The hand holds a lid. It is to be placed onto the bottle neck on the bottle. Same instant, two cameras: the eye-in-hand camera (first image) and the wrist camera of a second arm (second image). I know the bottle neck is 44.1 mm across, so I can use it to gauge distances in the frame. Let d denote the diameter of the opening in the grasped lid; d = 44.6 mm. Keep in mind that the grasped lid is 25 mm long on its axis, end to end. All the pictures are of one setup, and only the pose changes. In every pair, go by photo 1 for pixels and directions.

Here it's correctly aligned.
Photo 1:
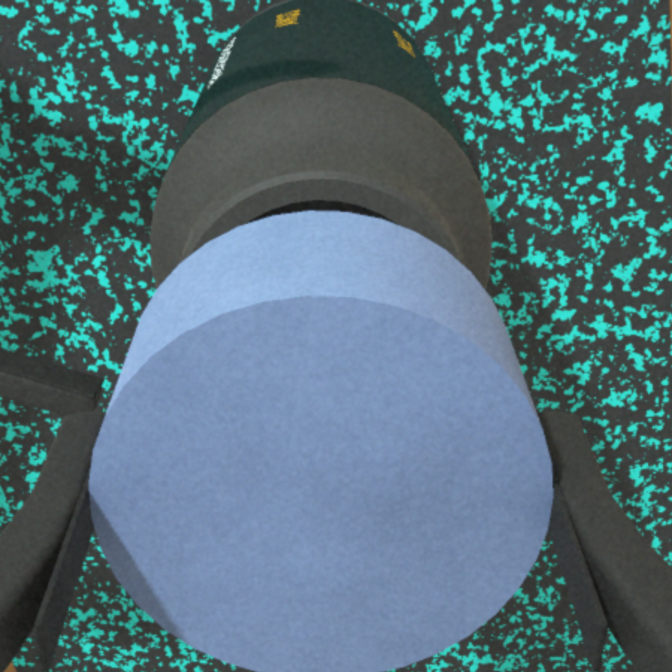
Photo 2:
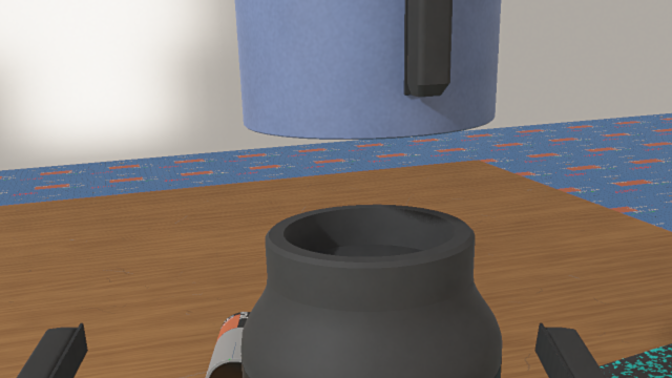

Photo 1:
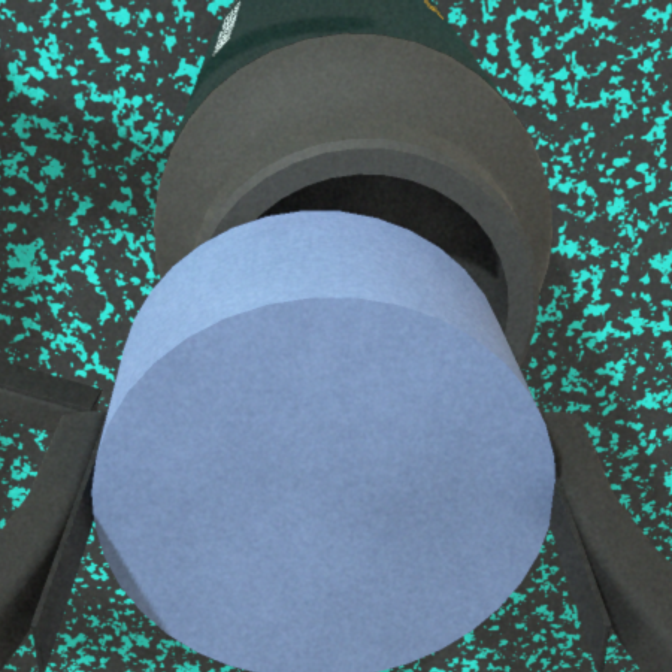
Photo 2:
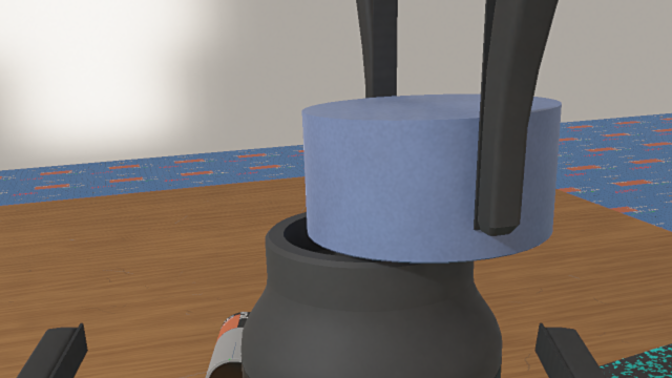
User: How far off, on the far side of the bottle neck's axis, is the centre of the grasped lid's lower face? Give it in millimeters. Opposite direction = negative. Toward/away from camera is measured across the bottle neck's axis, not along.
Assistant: 10.1
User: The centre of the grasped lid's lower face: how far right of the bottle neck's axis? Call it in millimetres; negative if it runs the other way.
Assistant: -6.8
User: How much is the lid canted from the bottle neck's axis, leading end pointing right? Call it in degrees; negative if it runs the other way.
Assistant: -2
